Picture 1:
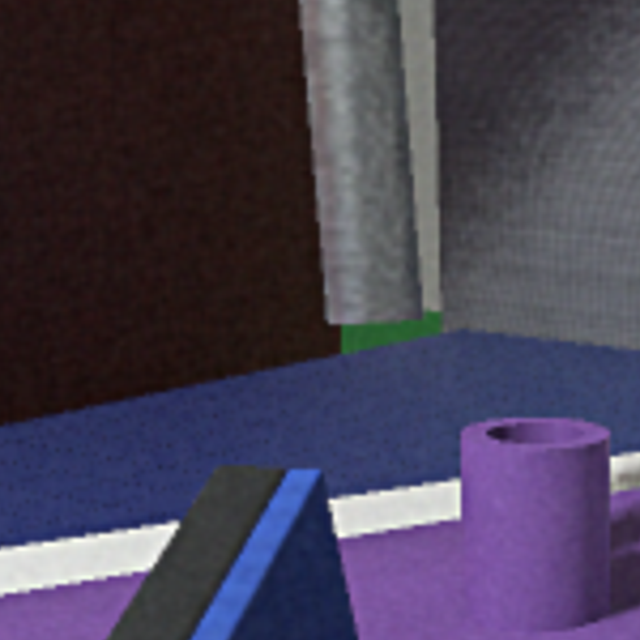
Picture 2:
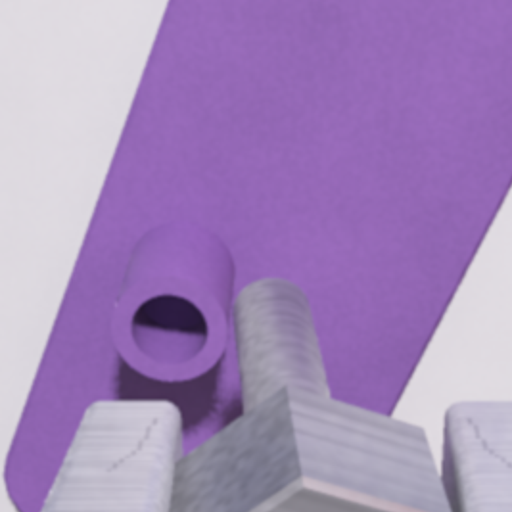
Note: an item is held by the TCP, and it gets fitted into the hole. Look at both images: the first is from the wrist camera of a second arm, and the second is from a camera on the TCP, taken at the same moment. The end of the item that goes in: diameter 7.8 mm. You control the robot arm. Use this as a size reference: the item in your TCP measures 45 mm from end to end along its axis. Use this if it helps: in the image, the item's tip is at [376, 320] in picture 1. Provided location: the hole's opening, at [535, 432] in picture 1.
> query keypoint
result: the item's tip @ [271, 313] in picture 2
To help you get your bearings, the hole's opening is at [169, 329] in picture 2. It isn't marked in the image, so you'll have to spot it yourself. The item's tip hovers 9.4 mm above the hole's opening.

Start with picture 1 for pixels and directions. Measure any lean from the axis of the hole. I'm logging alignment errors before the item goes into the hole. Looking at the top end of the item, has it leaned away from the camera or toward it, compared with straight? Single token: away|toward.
away
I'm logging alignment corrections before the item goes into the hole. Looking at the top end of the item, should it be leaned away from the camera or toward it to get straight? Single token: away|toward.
toward
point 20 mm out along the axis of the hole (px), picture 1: [532, 197]
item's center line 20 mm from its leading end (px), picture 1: [355, 75]
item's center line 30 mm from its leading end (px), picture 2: [301, 488]
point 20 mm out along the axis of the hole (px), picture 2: [149, 421]
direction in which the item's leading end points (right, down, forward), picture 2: [-0.11, -0.56, 0.82]
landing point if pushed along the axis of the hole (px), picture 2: [273, 275]
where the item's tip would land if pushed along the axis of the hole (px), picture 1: [379, 430]
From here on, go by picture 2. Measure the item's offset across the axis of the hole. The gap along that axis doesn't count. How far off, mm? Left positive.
-10.2 mm
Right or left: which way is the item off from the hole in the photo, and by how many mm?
Right, 10.2 mm
